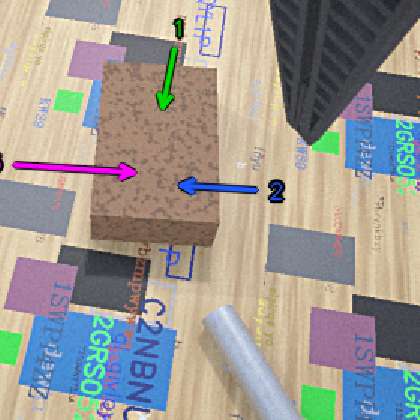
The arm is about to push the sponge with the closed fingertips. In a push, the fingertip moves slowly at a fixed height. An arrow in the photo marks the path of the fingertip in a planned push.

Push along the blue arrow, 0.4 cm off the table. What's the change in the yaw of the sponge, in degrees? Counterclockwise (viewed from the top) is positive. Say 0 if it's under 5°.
-15
